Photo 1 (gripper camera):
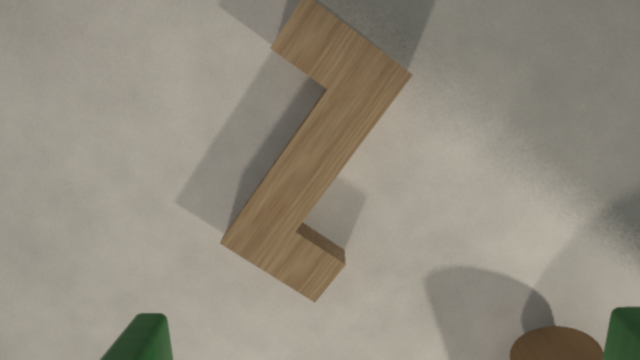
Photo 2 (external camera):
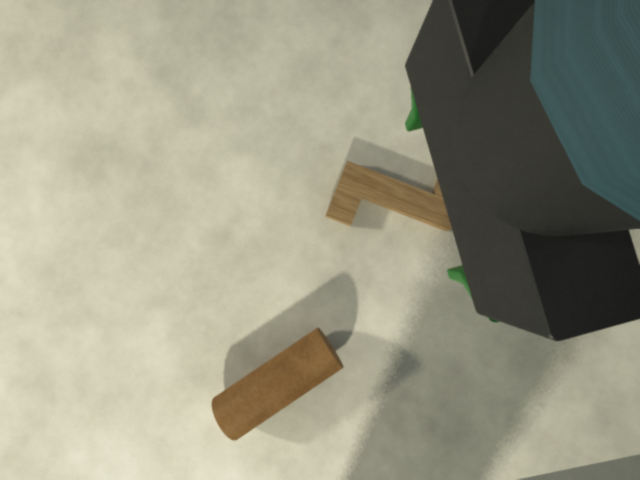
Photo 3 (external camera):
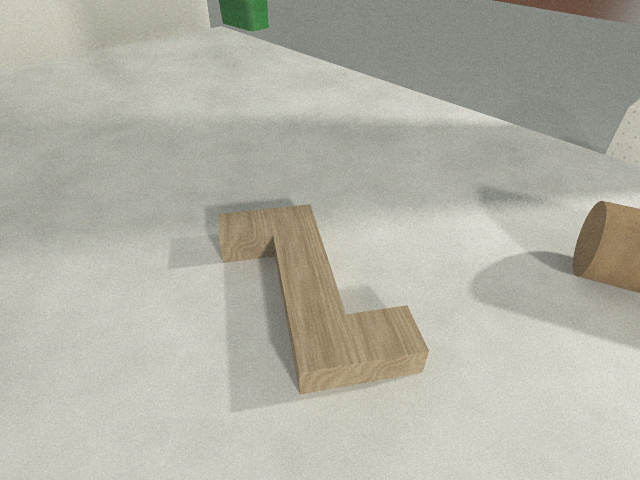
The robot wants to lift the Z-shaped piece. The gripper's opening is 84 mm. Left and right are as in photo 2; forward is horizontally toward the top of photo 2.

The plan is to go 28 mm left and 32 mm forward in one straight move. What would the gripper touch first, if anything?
Nothing
